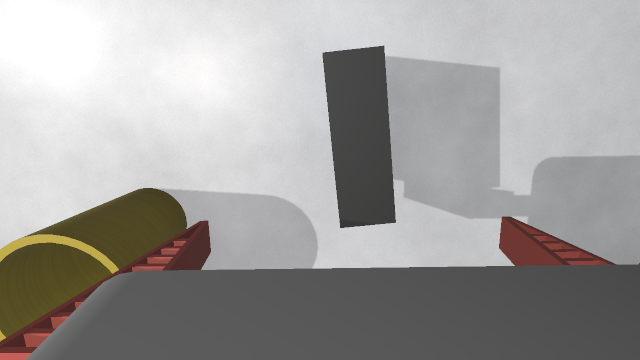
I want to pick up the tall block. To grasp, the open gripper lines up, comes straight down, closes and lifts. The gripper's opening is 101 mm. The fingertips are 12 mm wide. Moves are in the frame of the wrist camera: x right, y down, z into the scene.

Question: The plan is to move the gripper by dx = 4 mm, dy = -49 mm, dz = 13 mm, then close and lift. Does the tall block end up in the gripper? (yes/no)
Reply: yes
